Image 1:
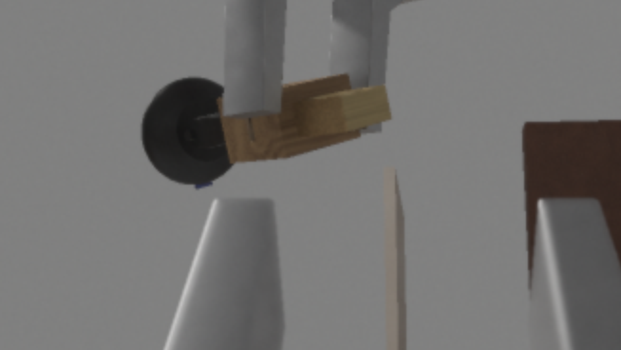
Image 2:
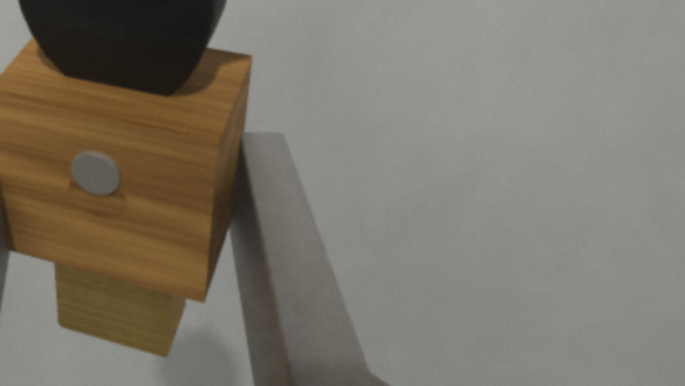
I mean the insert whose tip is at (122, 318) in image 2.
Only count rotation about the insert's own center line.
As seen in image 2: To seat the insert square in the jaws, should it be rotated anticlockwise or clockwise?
anticlockwise

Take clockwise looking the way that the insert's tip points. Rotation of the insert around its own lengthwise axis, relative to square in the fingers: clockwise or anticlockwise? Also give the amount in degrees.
clockwise, 19°

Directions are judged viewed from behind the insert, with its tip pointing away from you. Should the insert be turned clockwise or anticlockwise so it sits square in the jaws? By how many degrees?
anticlockwise, 19°

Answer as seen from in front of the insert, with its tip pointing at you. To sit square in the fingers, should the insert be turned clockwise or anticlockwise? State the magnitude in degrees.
clockwise, 19°
